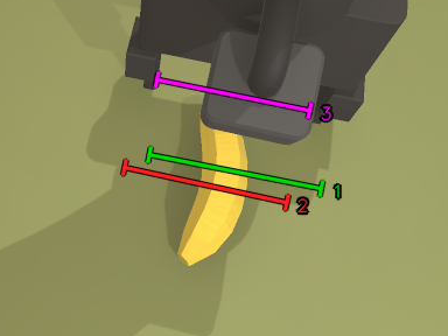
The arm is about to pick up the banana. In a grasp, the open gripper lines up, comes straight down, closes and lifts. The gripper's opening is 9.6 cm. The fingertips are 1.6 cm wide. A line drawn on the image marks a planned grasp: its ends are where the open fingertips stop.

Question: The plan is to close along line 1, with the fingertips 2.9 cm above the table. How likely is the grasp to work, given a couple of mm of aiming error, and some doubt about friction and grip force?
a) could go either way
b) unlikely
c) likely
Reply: b
